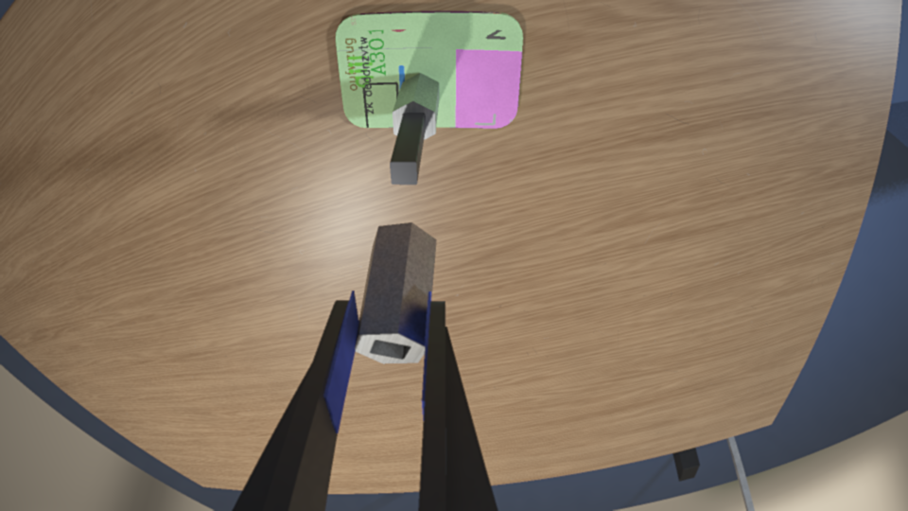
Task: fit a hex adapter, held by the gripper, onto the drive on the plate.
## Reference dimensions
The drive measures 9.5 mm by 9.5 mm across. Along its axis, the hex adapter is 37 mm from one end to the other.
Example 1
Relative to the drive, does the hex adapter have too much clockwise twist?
Yes.

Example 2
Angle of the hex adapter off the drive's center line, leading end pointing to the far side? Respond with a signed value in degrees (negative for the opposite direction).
-11

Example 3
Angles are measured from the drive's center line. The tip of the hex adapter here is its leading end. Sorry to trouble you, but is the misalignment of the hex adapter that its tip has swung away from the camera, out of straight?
No

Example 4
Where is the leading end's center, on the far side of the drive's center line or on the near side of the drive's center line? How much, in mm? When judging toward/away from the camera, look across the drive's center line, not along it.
far side, 6 mm

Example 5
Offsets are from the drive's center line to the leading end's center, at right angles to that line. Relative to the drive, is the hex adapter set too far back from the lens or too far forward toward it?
Too far back from the lens, 6 mm.
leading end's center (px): (404, 242)
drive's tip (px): (403, 173)
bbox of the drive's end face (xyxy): [389, 162, 417, 184]
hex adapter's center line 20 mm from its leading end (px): (396, 297)
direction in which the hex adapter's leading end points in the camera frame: [0.04, -0.80, 0.59]
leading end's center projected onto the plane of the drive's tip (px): (412, 188)
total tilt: 11°
